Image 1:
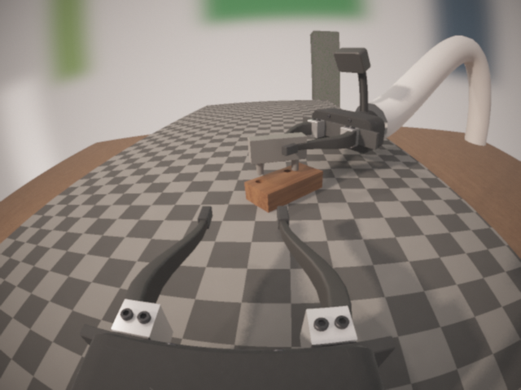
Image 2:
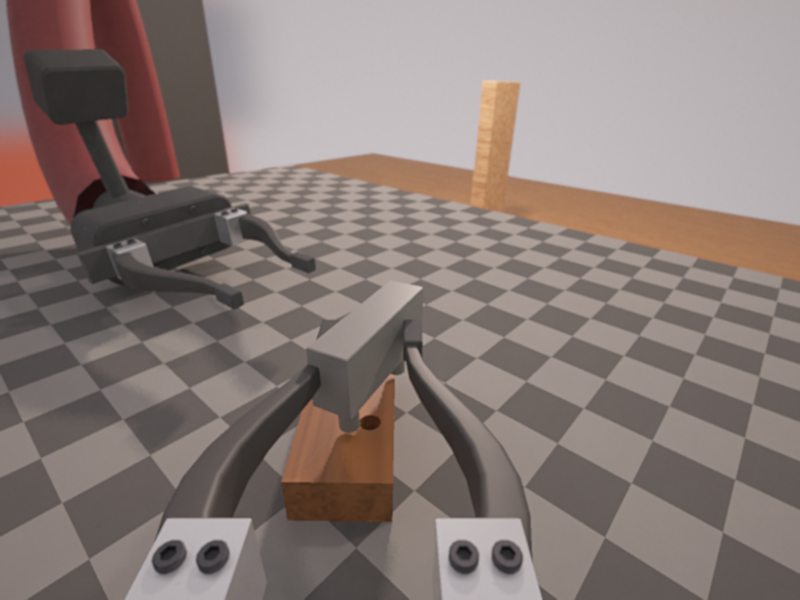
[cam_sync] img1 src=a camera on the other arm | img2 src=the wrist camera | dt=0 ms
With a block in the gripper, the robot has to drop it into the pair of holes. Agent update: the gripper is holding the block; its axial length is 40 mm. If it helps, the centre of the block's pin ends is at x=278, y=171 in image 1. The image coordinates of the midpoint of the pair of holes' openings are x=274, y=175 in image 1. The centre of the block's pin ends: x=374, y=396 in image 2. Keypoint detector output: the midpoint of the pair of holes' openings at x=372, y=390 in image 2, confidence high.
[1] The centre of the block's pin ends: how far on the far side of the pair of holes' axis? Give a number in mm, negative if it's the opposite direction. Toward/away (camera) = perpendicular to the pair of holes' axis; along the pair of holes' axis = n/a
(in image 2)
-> -7.0

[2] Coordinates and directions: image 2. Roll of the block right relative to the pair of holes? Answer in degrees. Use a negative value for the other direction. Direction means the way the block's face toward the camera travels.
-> -27

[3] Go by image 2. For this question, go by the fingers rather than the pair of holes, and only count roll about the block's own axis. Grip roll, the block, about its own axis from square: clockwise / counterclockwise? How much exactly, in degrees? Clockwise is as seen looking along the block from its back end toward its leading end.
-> 27° clockwise

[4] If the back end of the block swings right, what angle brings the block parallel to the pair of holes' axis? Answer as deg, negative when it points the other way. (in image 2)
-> 1
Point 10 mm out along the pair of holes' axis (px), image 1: x=273, y=167
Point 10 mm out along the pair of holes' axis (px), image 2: x=372, y=371
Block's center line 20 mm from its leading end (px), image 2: x=373, y=357
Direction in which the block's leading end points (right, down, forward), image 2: [0.00, 0.89, 0.46]
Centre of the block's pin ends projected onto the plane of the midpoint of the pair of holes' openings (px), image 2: x=375, y=401
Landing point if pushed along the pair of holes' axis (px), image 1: x=278, y=173

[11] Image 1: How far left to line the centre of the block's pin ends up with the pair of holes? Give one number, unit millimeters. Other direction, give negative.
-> 4.4

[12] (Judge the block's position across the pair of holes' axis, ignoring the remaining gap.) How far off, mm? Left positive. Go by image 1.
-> -4.4 mm
